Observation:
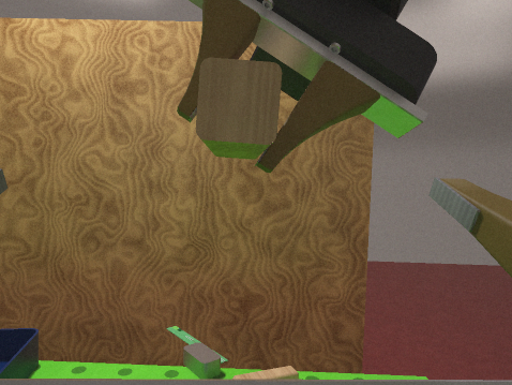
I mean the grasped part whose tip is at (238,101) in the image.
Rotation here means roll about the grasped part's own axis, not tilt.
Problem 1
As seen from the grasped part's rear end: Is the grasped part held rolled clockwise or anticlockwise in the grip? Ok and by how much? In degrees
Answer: clockwise, 29 deg

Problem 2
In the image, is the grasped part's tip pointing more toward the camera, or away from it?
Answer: toward
